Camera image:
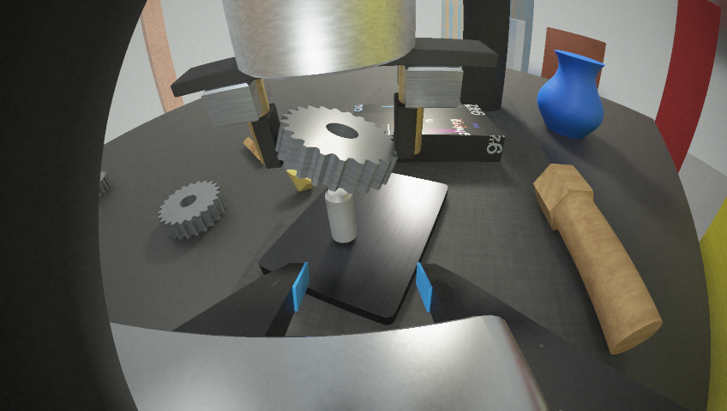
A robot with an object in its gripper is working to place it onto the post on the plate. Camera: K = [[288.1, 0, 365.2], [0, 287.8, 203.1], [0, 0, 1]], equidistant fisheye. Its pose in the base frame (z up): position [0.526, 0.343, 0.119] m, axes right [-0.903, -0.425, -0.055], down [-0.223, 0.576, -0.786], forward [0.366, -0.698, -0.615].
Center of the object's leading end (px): (333, 157)
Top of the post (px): (338, 190)
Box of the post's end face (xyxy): [328, 185, 348, 196]
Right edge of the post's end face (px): (348, 189)
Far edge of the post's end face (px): (337, 185)
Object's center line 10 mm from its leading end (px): (339, 138)
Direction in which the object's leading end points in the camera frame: [-0.32, 0.76, 0.56]
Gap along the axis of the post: 18.3 mm
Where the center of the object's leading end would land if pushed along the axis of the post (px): (338, 190)
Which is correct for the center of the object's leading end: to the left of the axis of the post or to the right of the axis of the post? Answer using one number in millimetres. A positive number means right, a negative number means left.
0.1
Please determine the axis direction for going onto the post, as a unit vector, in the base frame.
[0.00, 0.00, -1.00]
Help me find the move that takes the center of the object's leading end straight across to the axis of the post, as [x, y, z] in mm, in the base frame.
[-0.2, 0.4, 0.0]
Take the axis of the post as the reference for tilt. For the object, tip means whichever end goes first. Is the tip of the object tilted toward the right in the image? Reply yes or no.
no
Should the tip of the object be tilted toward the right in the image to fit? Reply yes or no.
yes
